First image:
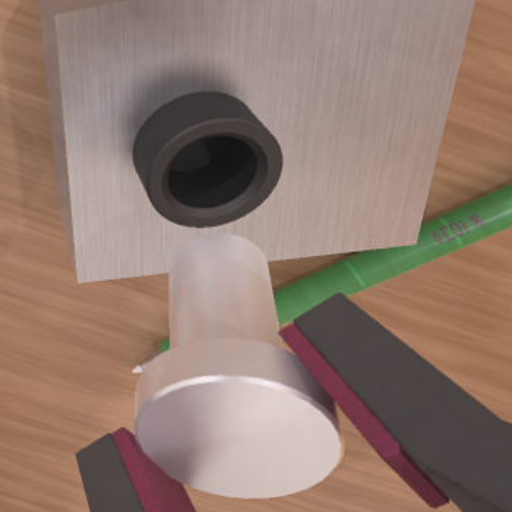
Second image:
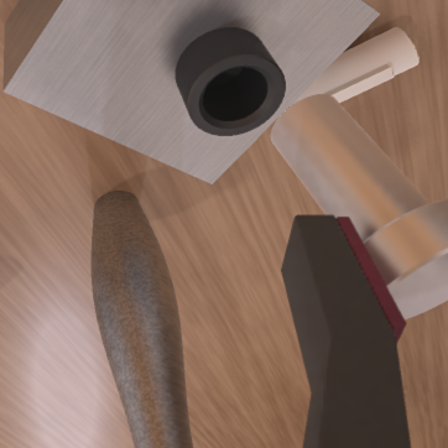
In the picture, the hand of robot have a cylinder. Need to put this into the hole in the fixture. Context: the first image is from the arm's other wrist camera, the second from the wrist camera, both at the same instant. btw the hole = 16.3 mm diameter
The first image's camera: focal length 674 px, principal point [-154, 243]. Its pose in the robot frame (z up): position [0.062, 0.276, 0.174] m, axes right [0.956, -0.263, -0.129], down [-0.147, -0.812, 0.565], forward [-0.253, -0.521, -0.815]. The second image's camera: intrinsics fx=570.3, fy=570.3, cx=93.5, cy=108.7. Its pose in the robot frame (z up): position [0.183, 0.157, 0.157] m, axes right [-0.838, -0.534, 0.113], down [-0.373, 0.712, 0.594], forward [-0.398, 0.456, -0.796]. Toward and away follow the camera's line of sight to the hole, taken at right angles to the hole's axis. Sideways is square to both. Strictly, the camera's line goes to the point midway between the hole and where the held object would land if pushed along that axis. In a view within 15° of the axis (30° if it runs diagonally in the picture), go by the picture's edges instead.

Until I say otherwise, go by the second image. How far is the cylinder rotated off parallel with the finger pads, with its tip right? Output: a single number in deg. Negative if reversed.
-17.7

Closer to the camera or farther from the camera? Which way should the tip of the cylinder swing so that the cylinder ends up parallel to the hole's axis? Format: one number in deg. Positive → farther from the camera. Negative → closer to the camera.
12.2

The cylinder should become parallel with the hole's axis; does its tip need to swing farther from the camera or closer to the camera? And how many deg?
farther, 12.2°
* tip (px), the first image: [216, 268]
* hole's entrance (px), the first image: [213, 176]
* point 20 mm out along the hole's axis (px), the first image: [250, 233]
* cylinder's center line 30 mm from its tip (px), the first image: [228, 390]
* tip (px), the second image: [304, 122]
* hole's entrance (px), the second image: [237, 98]
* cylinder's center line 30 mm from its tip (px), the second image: [397, 236]
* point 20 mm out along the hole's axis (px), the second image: [266, 152]
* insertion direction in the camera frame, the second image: [-0.11, -0.59, 0.80]
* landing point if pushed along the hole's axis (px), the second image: [274, 78]
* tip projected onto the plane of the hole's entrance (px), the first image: [189, 218]

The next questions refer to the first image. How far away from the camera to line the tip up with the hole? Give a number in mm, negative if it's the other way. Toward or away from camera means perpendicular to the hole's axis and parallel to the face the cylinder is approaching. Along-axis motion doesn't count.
-6.6

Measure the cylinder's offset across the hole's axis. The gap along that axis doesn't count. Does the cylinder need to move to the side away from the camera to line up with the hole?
No
